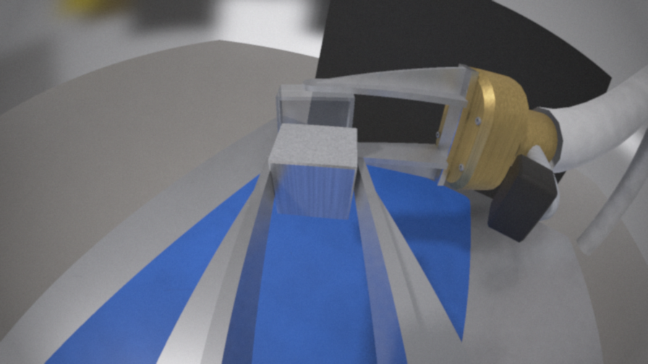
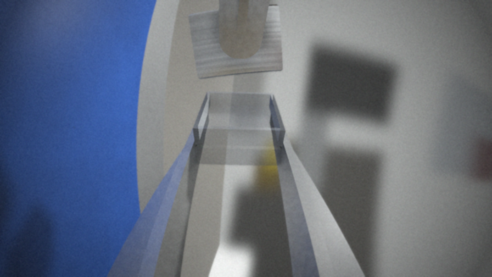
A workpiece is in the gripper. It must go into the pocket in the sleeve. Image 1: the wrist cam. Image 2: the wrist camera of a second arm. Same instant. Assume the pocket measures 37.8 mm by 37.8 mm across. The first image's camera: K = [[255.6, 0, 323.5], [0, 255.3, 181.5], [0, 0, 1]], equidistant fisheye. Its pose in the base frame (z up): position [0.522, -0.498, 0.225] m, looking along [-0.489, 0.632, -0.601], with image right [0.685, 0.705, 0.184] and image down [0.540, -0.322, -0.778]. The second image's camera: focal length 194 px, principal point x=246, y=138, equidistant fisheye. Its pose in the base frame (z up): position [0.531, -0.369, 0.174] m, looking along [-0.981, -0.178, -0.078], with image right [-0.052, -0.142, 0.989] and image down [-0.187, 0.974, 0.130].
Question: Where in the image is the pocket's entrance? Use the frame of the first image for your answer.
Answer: x=314, y=131

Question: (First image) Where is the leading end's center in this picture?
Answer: x=318, y=153

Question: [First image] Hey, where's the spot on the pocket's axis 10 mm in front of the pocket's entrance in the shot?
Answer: x=314, y=140

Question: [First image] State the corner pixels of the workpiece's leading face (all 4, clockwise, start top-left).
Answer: x=284, y=123, x=354, y=128, x=348, y=178, x=288, y=173

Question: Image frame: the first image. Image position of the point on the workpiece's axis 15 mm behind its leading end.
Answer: x=315, y=174

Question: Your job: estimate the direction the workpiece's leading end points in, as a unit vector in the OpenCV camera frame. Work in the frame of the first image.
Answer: [0.09, -0.72, 0.68]

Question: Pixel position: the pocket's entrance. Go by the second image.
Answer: x=239, y=107

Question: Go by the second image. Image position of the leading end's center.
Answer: x=240, y=67

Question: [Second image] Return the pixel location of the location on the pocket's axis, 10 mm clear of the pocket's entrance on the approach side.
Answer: x=240, y=90

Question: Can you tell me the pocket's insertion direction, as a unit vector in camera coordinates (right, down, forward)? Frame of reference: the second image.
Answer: [-0.04, 0.80, 0.60]

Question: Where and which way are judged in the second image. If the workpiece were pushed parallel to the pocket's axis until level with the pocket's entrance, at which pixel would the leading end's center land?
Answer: x=239, y=109

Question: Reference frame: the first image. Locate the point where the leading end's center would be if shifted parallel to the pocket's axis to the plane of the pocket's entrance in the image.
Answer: x=318, y=131

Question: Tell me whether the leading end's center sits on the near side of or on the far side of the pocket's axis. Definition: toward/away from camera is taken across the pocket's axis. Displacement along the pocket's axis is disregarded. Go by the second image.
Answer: near side

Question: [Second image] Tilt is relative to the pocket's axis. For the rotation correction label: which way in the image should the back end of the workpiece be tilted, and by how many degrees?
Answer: Right, 7.8°

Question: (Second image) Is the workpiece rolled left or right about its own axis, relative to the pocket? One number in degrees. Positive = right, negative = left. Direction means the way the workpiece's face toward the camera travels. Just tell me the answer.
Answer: 0.0

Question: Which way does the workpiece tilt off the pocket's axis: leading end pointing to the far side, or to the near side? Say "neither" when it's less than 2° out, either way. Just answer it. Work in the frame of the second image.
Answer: near side

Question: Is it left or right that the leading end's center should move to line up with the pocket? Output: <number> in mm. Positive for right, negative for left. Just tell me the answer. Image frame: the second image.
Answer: 0.0

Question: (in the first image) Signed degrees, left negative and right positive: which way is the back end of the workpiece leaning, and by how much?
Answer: -6.2°
